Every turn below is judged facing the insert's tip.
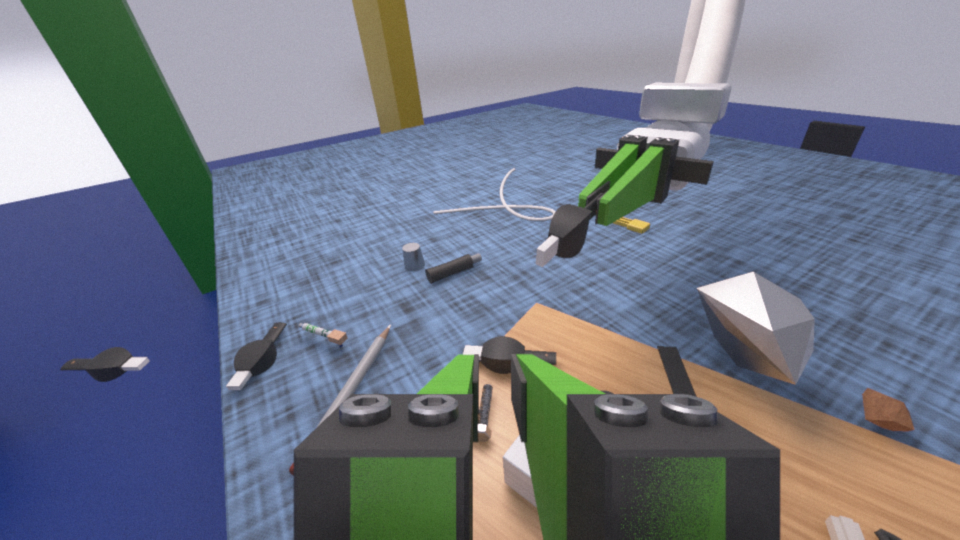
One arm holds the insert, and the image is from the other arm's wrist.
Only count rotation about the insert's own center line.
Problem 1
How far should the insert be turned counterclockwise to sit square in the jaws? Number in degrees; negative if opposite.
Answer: +8
